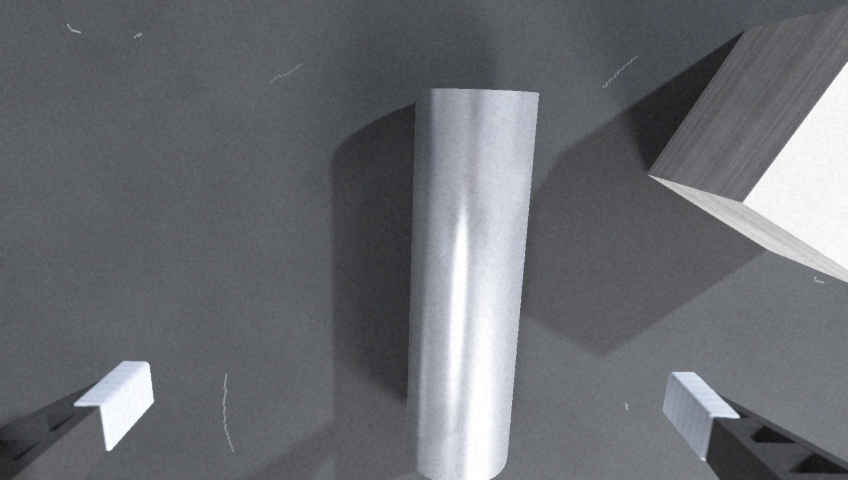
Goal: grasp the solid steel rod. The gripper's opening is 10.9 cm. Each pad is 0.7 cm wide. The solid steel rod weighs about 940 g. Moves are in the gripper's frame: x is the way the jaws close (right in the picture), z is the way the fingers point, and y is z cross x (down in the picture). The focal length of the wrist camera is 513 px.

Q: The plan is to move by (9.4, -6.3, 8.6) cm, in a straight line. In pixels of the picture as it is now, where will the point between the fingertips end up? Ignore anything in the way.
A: (686, 99)

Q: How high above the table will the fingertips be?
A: -1.0 cm

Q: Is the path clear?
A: No.

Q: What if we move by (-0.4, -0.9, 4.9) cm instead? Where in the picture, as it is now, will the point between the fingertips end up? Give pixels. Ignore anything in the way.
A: (401, 272)
